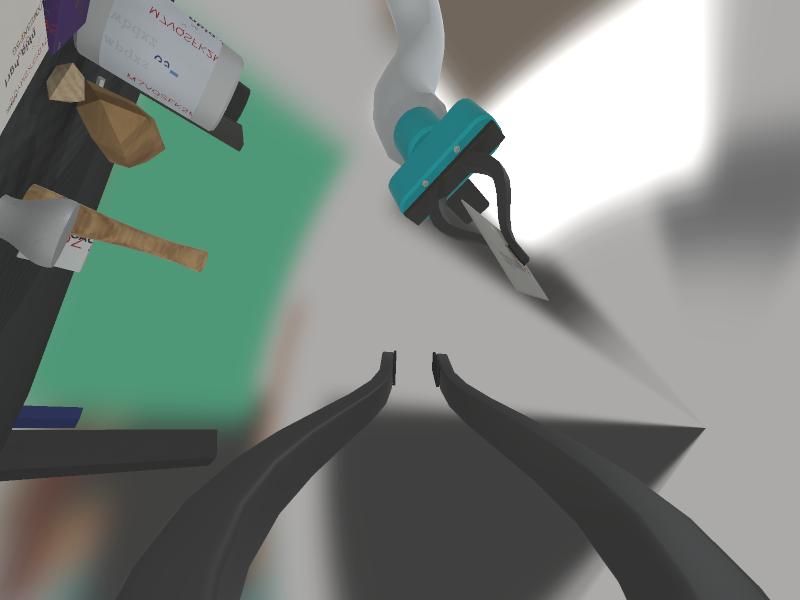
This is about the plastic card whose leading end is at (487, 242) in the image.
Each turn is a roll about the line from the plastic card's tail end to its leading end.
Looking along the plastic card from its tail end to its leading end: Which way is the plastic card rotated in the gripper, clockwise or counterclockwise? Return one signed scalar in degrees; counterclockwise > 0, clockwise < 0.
7
